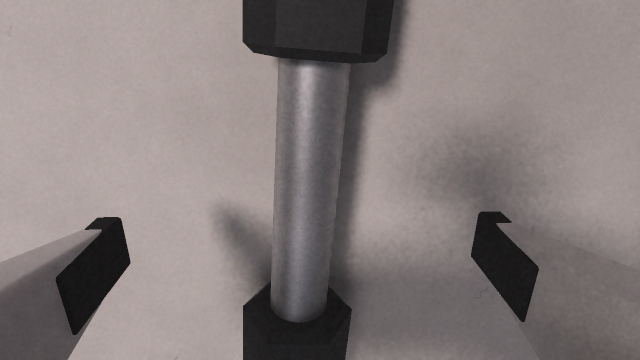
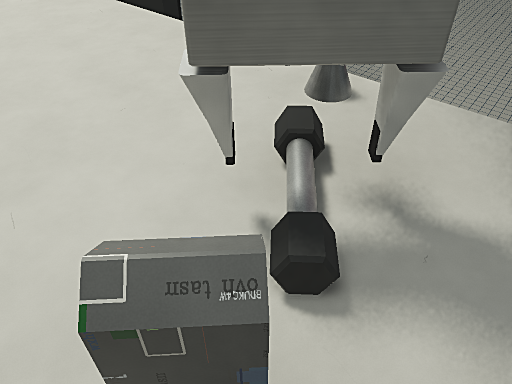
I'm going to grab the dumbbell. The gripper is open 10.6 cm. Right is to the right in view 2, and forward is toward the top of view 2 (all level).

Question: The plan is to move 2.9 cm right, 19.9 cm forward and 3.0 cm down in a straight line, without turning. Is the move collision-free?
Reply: Yes.
